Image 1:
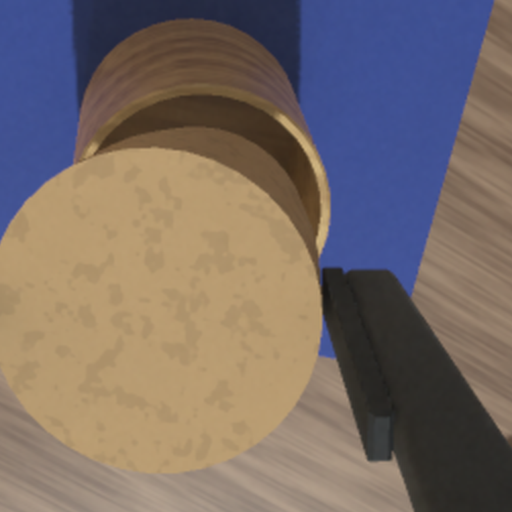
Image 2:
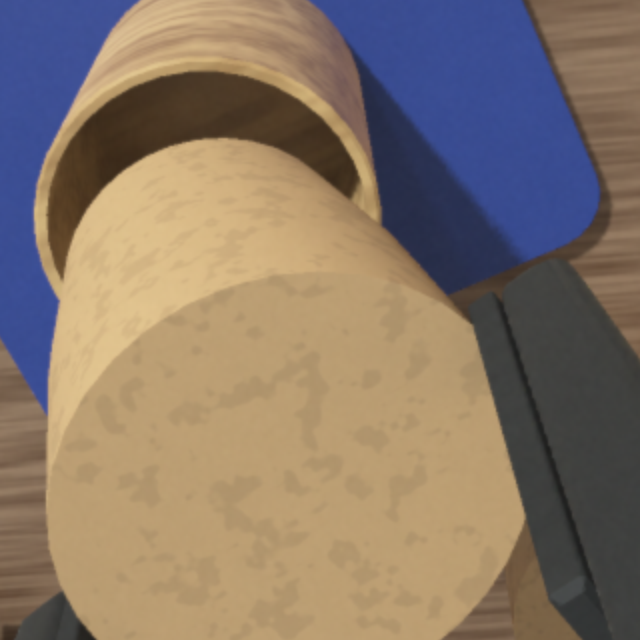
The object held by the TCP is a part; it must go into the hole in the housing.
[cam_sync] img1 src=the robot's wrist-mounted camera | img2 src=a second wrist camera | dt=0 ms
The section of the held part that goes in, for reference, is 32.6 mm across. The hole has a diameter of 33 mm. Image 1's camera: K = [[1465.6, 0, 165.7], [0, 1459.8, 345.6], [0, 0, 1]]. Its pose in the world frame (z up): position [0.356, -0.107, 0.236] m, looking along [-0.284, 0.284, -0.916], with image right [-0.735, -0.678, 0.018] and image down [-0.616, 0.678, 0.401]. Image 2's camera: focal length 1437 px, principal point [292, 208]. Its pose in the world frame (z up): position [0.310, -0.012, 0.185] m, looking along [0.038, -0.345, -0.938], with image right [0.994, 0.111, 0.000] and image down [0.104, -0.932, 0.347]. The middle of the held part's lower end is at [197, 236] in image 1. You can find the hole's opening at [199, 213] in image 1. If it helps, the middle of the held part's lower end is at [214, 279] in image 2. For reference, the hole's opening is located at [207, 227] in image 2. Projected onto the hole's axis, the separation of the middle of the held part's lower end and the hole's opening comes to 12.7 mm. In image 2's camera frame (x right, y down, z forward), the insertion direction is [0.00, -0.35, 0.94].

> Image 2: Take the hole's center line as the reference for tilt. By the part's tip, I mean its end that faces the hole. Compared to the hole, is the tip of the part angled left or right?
Left.
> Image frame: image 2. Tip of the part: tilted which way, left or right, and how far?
11° to the left
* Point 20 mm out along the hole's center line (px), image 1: [205, 265]
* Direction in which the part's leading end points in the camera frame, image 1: [0.14, -0.28, 0.95]
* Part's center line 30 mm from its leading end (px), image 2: [273, 437]
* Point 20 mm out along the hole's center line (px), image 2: [195, 307]
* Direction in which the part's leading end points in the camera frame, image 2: [-0.20, -0.35, 0.92]
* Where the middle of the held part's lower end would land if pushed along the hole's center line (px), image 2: [220, 231]
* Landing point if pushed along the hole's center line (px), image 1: [193, 205]
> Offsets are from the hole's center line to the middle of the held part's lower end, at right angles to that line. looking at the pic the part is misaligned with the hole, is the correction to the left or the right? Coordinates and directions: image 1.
to the right
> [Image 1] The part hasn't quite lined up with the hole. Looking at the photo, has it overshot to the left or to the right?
It has overshot to the left.
